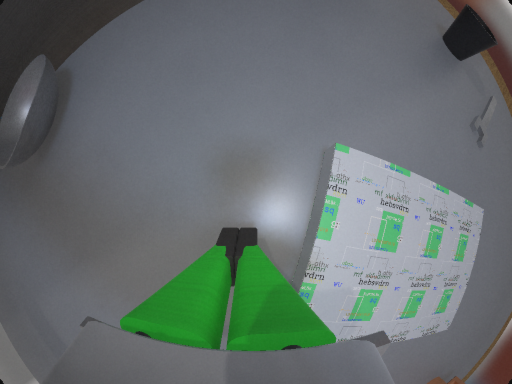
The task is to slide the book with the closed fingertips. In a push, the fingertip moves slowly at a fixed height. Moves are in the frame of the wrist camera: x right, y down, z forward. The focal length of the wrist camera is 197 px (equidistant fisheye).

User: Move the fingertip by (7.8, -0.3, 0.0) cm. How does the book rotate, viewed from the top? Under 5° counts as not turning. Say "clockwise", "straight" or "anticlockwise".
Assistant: clockwise

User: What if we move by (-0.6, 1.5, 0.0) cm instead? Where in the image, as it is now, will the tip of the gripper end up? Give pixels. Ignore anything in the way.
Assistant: (230, 263)

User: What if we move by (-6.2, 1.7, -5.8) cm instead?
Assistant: (87, 297)
